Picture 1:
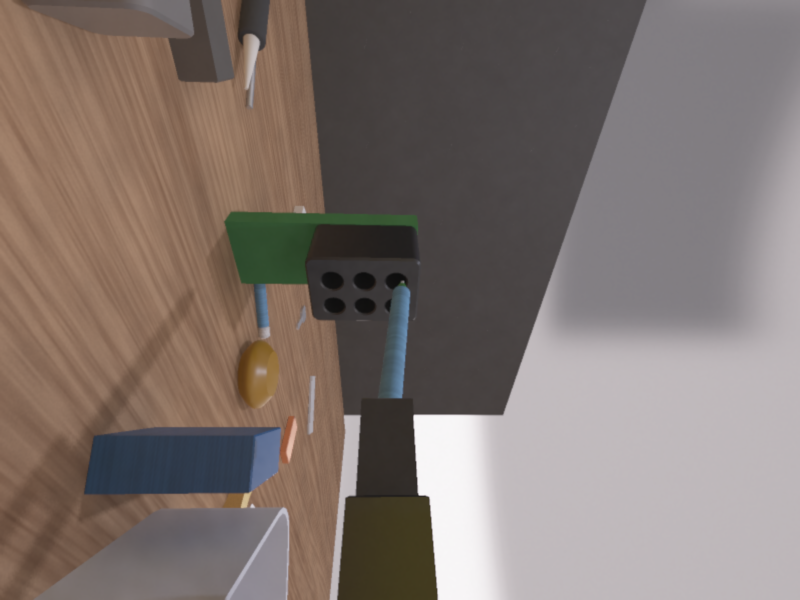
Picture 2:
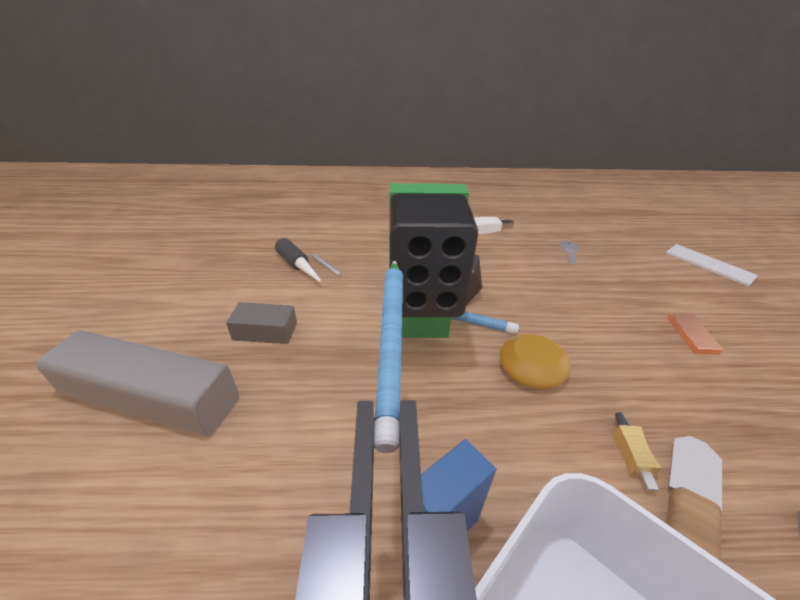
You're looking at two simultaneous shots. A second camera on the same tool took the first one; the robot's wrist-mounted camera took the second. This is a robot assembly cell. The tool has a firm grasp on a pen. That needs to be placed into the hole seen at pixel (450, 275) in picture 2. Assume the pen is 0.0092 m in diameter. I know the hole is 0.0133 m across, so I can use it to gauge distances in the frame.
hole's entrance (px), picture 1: (364, 306)
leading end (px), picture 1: (402, 281)
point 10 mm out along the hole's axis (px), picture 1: (364, 316)
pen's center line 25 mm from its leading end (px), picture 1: (399, 308)
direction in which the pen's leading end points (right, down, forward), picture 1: [0.07, -0.60, 0.80]
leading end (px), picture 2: (394, 261)
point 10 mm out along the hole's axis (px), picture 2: (452, 285)
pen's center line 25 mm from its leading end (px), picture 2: (393, 293)
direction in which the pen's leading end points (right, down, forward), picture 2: [0.02, -0.70, 0.71]
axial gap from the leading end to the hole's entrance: 20 mm
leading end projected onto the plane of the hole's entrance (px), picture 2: (393, 243)
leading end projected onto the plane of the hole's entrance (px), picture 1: (401, 262)
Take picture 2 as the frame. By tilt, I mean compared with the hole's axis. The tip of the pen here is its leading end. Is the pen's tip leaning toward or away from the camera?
It's leaning toward the camera.
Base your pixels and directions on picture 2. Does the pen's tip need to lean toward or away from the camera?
It needs to lean away from the camera.
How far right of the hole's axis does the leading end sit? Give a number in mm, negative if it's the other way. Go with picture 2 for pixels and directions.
-30
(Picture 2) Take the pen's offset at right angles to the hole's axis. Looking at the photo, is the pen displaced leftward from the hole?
Yes
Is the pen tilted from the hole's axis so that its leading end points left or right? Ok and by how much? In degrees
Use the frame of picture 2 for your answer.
3 degrees right
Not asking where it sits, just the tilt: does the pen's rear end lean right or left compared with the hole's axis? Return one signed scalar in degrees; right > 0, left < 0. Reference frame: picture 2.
-3
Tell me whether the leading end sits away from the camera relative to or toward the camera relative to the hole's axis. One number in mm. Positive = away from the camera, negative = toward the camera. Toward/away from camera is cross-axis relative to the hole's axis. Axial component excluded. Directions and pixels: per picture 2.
-28
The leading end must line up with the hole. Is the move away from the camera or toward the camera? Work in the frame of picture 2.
away
